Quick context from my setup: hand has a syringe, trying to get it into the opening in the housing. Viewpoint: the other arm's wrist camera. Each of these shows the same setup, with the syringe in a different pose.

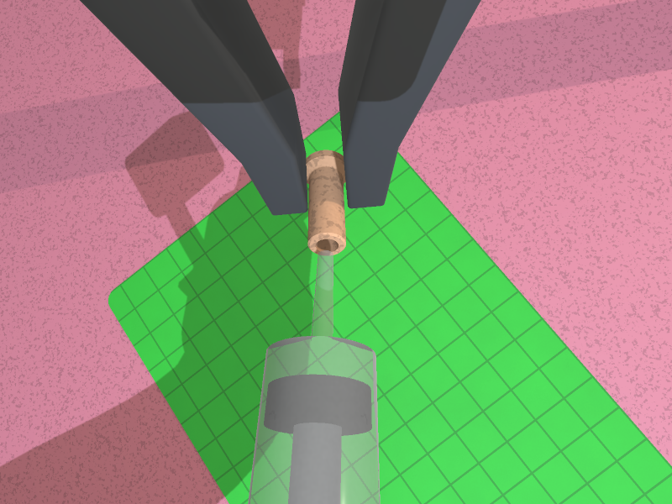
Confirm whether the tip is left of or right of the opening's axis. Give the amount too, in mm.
Left, 0.3 mm
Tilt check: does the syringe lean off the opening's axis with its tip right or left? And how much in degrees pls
Right, 2.8°
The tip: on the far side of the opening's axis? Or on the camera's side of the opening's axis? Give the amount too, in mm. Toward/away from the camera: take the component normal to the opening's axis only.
Far side, 0.2 mm
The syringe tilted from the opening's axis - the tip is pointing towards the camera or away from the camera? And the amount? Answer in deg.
Towards, 2.8°
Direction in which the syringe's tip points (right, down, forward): [0.03, -0.84, 0.54]

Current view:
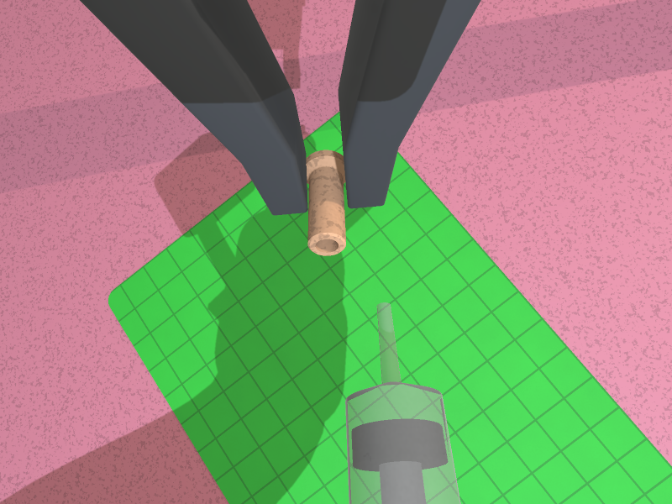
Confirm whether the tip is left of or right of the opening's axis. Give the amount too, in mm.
Right, 11.5 mm
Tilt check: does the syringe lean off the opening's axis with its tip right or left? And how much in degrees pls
0.0°
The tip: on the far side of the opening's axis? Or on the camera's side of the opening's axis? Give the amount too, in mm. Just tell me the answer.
Far side, 17.0 mm
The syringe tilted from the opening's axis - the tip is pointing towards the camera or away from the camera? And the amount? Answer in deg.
0.0°
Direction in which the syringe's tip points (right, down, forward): [-0.02, -0.81, 0.58]

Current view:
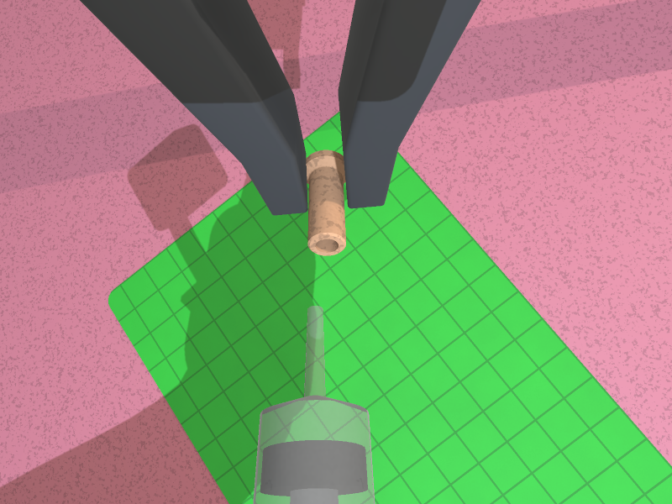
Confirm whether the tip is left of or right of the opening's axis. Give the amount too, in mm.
Left, 2.5 mm
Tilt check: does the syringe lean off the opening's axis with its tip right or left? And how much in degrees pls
0.0°
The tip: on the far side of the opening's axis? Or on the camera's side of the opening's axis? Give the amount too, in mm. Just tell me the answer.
Far side, 8.4 mm
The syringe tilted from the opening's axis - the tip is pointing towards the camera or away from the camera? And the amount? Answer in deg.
0.0°
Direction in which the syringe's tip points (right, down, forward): [-0.02, -0.81, 0.58]

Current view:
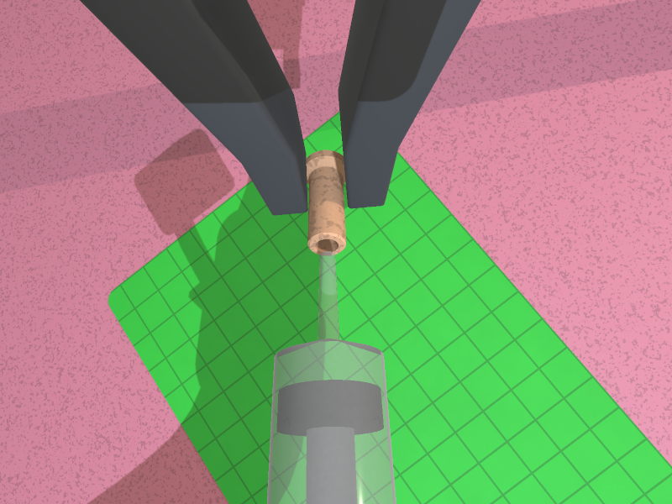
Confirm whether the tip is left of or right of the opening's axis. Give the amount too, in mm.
0.0 mm
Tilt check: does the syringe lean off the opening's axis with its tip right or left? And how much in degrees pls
Left, 0.2°
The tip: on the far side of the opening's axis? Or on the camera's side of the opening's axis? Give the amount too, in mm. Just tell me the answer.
0.0 mm
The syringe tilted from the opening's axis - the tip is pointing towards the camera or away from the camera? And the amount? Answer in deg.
Towards, 5.1°
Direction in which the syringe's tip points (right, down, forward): [-0.03, -0.86, 0.51]

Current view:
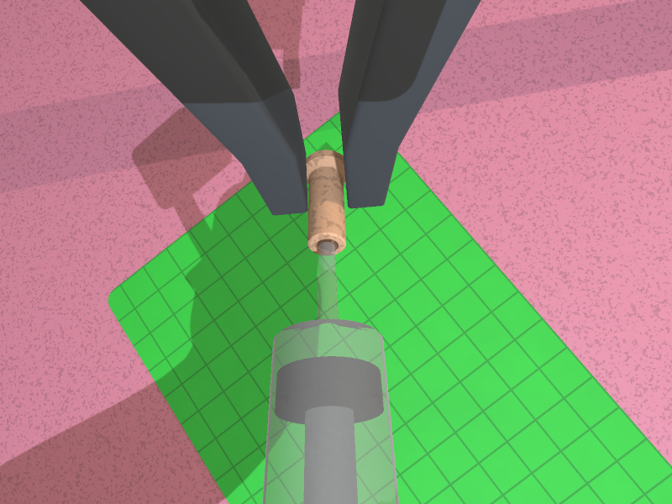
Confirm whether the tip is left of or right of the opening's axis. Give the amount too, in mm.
0.0 mm
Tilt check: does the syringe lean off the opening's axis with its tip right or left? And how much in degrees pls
Left, 0.1°
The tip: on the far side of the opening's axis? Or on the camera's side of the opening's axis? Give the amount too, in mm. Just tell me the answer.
0.0 mm
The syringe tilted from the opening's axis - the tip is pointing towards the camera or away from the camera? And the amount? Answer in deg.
0.0°
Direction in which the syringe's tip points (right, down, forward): [-0.03, -0.81, 0.58]
